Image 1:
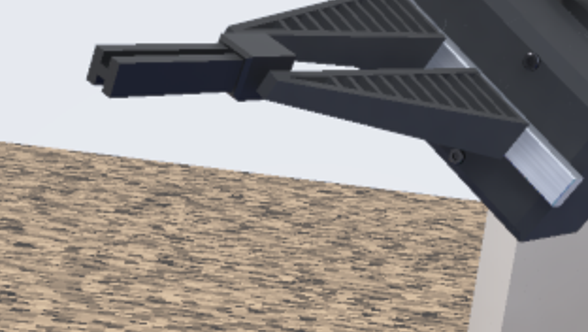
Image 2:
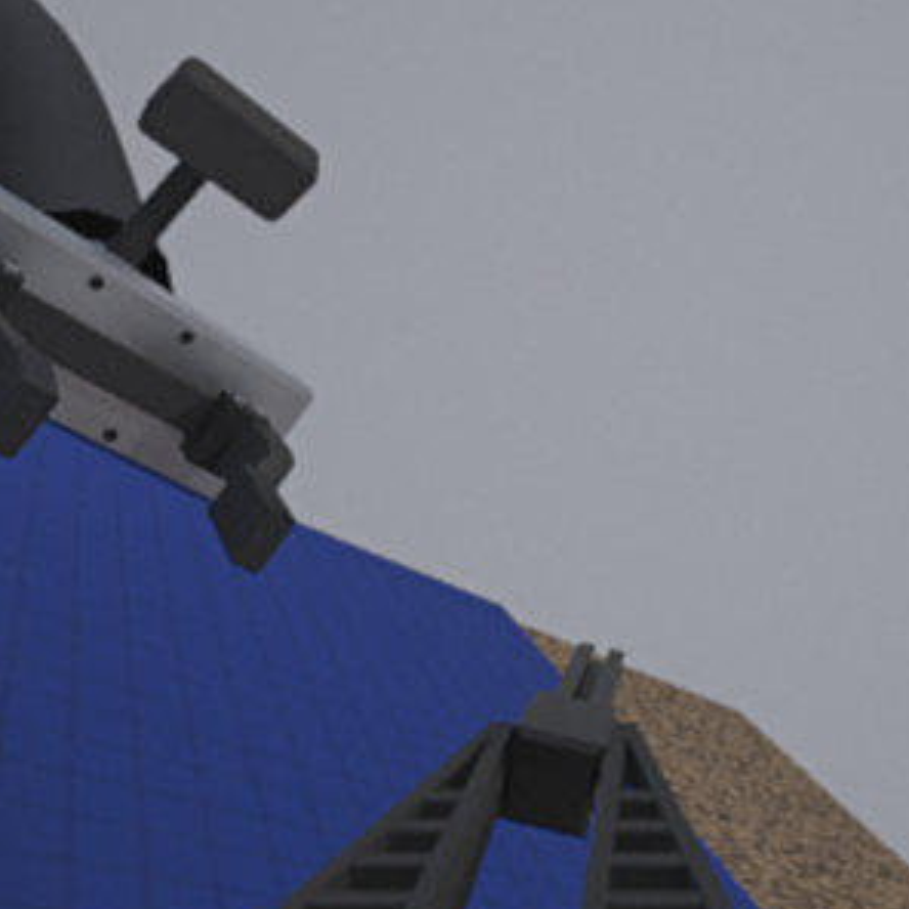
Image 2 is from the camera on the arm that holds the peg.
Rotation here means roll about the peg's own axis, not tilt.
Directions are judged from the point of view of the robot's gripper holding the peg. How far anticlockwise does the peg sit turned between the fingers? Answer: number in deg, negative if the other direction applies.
-12
